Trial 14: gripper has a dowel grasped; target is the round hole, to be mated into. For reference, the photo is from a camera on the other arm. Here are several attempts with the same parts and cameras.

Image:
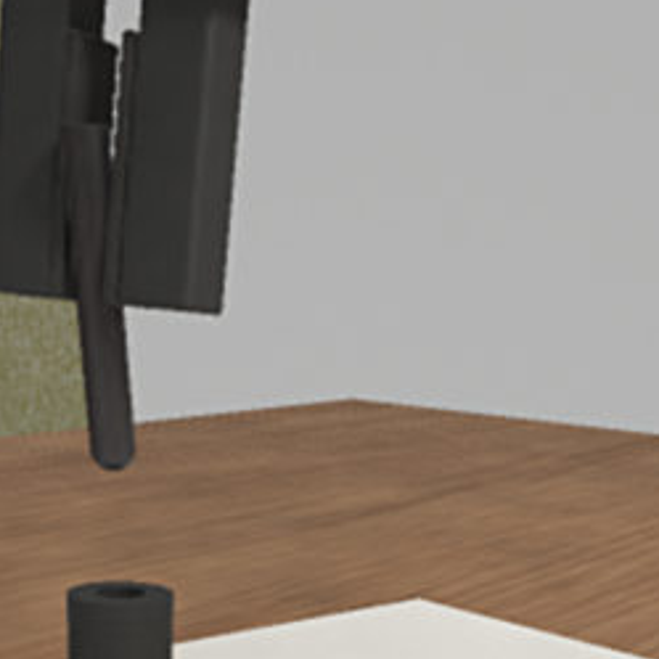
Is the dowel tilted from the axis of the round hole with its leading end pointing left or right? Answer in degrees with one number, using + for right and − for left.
5

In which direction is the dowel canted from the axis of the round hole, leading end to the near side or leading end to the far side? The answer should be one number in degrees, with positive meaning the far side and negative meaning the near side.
5

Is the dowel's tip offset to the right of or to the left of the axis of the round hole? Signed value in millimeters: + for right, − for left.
-0.8

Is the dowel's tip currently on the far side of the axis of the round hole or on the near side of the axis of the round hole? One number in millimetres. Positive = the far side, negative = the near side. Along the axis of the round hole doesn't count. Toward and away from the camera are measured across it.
-9.1

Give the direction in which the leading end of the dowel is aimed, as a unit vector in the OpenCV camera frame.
[0.03, 0.93, 0.37]

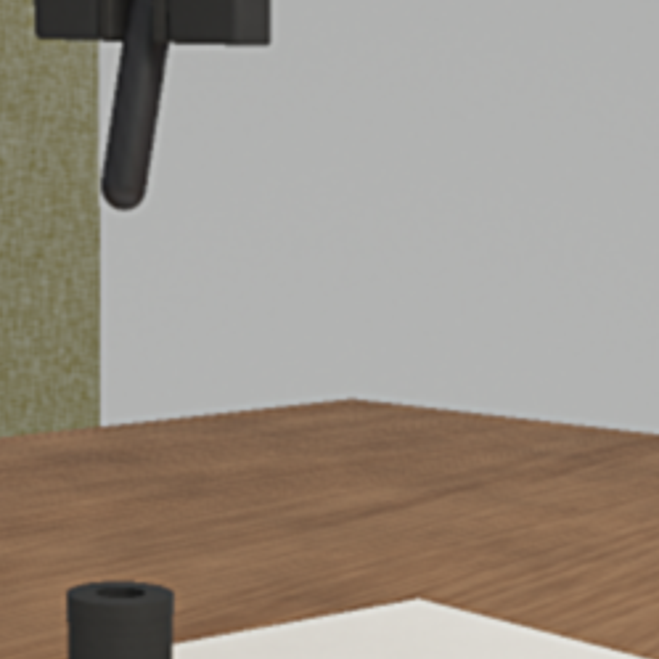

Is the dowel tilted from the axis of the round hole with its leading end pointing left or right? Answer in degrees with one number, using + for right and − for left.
-9

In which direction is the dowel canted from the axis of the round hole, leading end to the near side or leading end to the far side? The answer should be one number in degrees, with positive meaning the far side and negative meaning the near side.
-6

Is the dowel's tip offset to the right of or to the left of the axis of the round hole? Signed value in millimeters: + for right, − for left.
-0.1

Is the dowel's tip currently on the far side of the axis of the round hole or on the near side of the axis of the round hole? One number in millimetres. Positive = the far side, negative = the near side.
1.7

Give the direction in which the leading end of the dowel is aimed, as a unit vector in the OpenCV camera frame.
[-0.18, 0.97, 0.15]

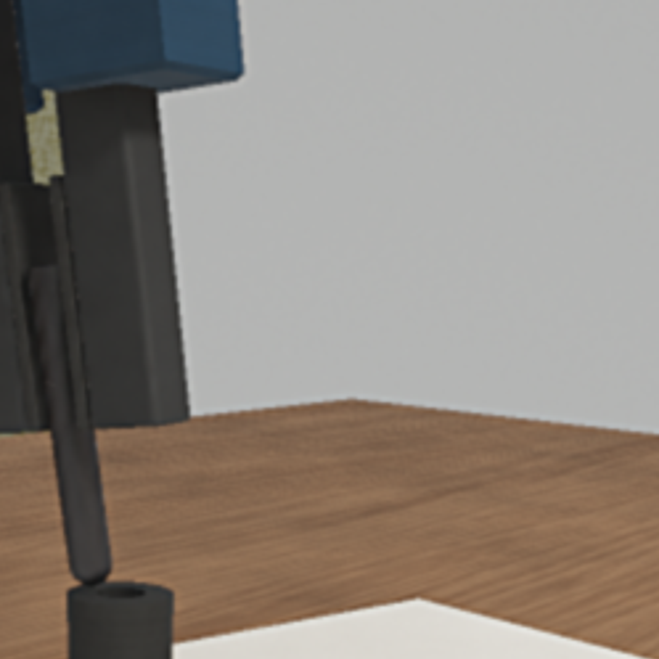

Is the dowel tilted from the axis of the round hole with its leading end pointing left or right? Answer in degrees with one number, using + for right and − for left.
7

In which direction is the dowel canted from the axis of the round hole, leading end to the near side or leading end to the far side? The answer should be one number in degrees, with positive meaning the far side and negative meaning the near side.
0

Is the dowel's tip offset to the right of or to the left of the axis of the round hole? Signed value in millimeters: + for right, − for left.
-4.2

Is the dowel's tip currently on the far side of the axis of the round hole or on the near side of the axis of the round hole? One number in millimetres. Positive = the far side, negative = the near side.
-1.2

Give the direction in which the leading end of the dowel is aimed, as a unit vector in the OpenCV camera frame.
[0.07, 0.95, 0.31]
